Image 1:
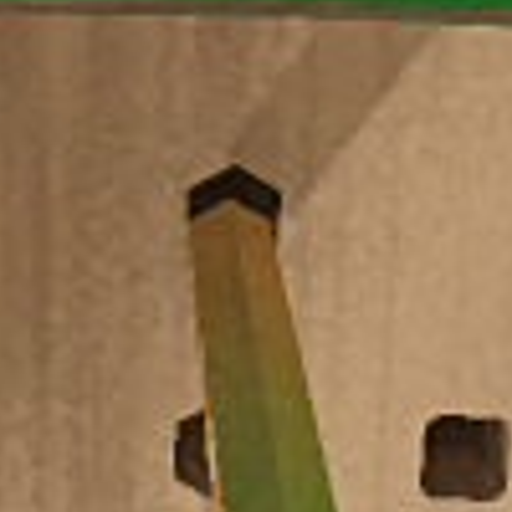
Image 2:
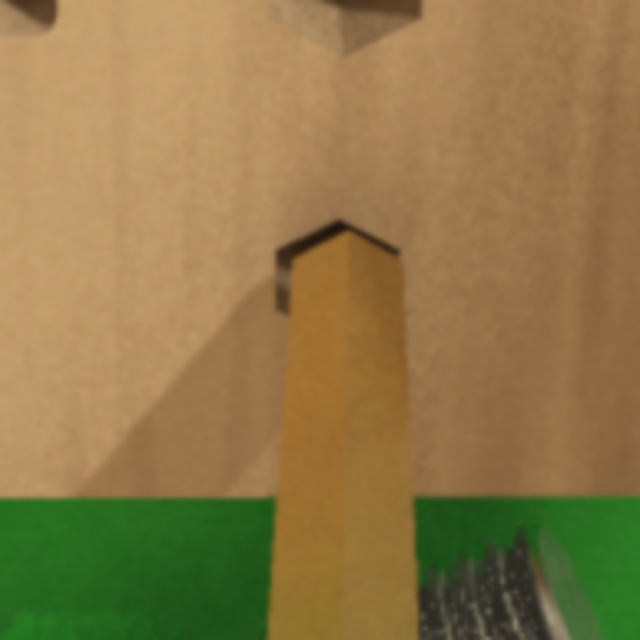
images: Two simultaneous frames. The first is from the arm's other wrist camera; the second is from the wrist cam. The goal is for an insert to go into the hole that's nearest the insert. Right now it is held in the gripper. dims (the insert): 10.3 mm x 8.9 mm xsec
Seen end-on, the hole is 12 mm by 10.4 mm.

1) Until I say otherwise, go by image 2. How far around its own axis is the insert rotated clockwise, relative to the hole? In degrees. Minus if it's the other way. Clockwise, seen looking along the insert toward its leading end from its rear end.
-1
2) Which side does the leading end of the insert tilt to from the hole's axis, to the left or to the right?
right
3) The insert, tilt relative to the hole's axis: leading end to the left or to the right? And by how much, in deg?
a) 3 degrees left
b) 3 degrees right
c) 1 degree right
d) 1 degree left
b
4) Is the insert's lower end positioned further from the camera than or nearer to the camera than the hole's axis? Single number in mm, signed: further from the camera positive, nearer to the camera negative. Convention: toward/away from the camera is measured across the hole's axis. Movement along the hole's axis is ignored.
-1.9
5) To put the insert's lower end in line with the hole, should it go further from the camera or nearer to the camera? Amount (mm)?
further, 1.9 mm
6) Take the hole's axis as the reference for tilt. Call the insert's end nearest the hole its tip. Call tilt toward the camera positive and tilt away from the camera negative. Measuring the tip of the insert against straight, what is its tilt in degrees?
-10°
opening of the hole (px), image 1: (233, 216)
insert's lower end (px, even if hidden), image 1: (227, 240)
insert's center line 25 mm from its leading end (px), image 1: (244, 336)
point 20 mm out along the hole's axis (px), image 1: (235, 256)
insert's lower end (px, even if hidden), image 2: (347, 286)
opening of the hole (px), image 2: (337, 279)
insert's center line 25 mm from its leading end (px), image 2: (345, 432)
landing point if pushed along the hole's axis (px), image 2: (345, 259)
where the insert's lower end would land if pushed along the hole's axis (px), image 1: (227, 233)
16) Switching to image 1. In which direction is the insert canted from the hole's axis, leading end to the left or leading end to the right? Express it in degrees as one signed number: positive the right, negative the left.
-3
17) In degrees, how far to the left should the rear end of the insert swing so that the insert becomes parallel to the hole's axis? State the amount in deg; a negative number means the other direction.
3
